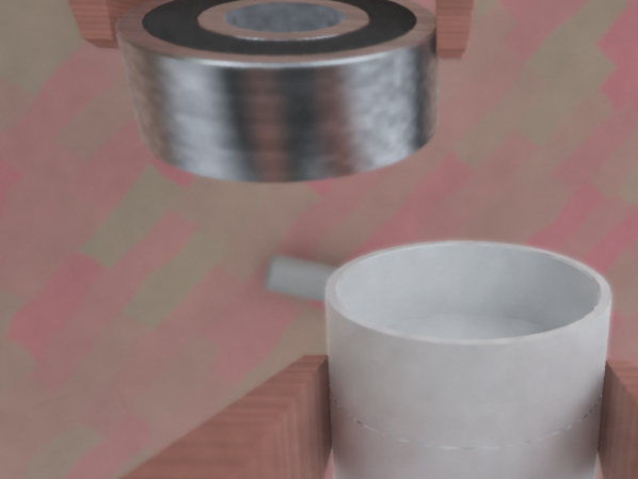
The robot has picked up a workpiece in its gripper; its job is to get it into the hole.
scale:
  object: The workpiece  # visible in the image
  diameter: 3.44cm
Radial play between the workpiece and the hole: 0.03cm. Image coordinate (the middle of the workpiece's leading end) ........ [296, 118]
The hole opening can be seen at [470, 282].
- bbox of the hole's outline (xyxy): [338, 243, 599, 337]
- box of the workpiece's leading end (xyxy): [140, 72, 438, 182]
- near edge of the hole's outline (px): [487, 337]
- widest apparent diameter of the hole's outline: 261 px
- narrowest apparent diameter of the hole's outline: 94 px
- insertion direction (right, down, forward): [-0.04, 0.95, 0.30]
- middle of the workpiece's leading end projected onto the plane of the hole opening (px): [305, 286]

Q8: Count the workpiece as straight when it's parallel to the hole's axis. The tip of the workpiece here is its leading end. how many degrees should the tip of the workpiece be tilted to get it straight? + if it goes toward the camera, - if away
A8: +14°

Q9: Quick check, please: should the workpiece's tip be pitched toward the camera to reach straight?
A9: Yes
